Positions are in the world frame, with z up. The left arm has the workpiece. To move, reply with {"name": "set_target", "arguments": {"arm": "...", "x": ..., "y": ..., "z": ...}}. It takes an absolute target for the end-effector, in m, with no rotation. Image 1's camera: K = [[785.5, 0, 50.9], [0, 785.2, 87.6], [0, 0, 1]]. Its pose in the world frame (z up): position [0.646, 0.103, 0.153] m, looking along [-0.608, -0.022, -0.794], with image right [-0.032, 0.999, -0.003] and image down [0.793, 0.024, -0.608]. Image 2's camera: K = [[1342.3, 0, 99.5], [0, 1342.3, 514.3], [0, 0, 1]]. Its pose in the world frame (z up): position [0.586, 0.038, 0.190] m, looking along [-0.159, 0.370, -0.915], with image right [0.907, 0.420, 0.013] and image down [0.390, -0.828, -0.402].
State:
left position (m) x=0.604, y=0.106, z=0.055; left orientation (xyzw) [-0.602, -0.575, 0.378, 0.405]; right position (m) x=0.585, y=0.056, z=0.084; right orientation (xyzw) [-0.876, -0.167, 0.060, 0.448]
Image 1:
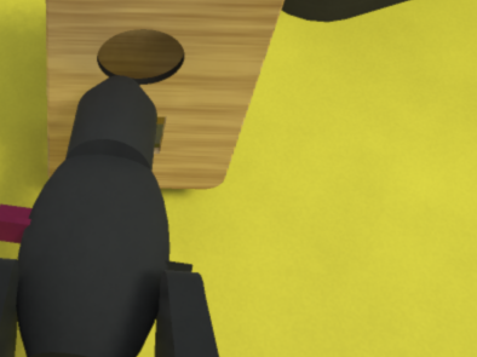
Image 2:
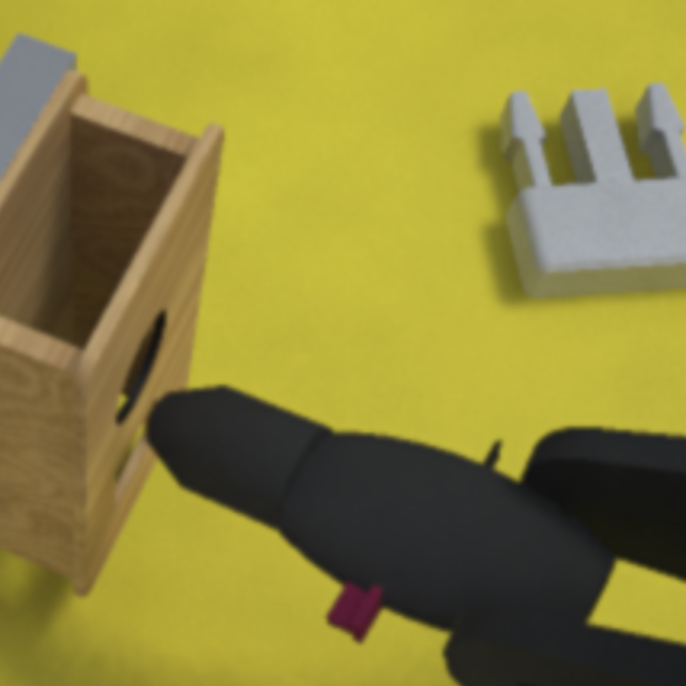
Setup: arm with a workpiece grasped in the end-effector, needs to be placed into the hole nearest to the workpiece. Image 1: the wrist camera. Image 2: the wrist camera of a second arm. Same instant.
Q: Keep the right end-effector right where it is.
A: {"name": "set_target", "arguments": {"arm": "right", "x": 0.585, "y": 0.056, "z": 0.084}}
